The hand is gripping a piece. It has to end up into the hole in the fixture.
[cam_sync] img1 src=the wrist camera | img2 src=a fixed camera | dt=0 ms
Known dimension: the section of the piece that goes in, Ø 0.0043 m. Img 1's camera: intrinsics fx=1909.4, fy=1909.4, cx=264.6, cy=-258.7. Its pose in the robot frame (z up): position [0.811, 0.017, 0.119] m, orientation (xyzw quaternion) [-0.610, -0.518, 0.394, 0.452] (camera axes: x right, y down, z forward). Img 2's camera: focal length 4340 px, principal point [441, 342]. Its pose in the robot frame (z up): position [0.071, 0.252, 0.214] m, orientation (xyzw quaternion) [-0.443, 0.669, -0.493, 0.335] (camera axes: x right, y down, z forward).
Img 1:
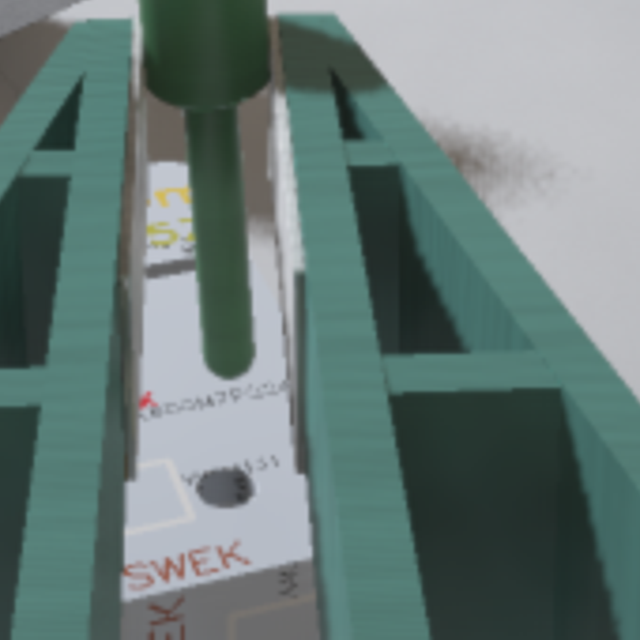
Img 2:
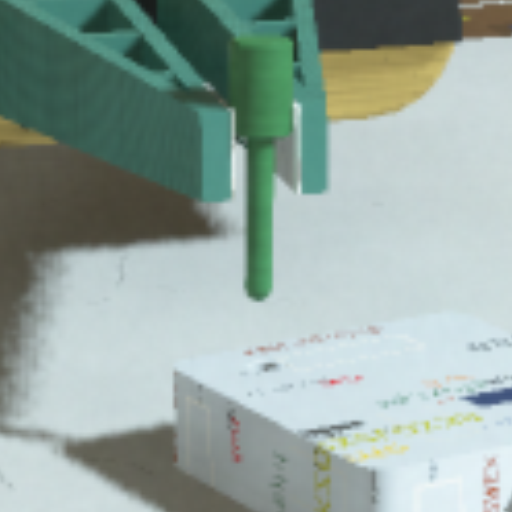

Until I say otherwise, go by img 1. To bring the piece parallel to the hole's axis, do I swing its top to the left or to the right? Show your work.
Leading end at [230, 374]
30 mm back along its center line: [205, 38]
If it were straight, that would be at [223, 32]
The difference has a component of 18.2 px to the left
At about 13.19 px/mm, that's 18.2 / 13.19 = 1.4 mm
Its top leans asin(1.4 / 30) = 3° that way, so its leading end points to the right
=> Right

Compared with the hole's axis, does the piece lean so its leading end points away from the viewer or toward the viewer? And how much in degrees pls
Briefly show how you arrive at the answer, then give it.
If it were straight, the piece would be seen about 55° from end-on
It's seen about 54° from end-on
Its top leans 55 - 54 = 1° toward the viewer, so its leading end points away from the viewer
=> Away, 1°
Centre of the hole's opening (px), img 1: [226, 487]
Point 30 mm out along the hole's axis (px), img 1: [219, 158]
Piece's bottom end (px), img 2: [258, 300]
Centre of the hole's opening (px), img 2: [262, 366]
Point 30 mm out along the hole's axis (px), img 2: [258, 179]
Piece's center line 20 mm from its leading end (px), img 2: [260, 174]
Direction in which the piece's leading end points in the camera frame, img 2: [-0.02, 0.97, 0.25]
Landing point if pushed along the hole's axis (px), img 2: [259, 366]
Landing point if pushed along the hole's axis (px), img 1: [232, 486]

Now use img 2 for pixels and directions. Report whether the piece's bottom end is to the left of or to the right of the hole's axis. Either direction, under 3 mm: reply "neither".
neither
